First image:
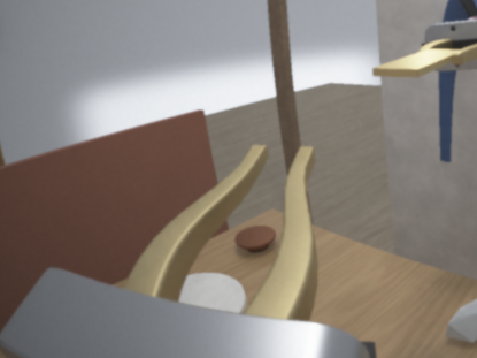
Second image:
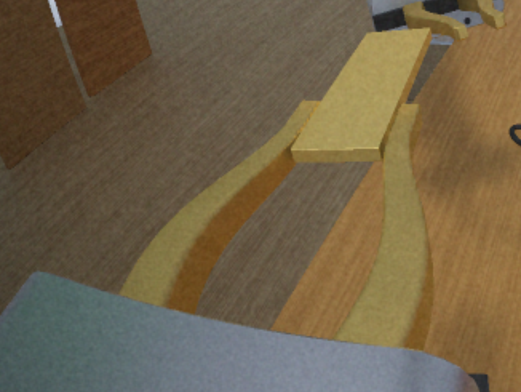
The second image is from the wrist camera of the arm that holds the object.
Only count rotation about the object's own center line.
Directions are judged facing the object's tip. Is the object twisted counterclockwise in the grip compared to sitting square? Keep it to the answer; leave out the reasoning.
No

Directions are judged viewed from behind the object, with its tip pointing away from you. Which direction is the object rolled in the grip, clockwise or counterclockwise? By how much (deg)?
Counterclockwise, 5°
